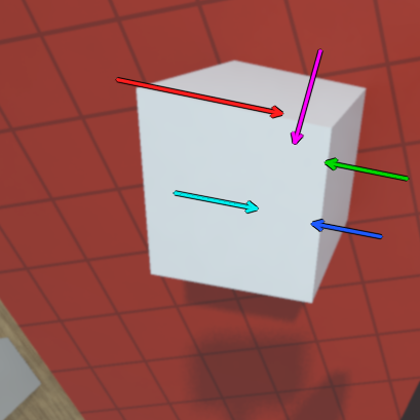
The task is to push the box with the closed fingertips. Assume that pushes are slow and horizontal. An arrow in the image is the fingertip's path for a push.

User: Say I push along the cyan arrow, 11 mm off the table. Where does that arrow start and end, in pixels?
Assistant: From (175, 193) to (255, 208)

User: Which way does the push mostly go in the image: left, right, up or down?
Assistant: right

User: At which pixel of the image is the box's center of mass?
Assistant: (269, 171)

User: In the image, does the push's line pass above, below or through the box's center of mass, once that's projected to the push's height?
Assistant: Below it

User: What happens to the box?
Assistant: It slides, and turns counterclockwise by about 30° (seen from above).
